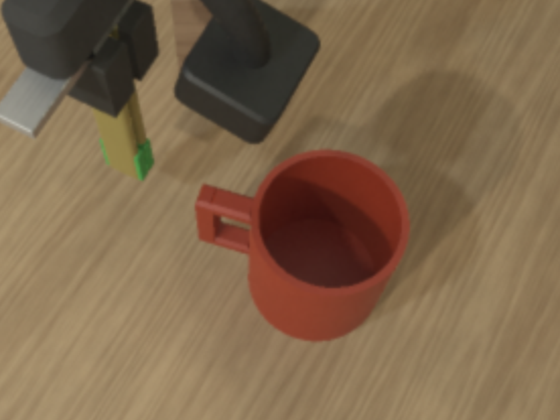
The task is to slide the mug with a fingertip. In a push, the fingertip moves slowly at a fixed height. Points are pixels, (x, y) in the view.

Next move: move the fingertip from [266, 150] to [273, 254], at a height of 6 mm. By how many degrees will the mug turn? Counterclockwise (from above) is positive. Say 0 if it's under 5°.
18

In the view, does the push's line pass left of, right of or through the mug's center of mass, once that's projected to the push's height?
Left of it

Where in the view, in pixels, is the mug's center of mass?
[308, 251]
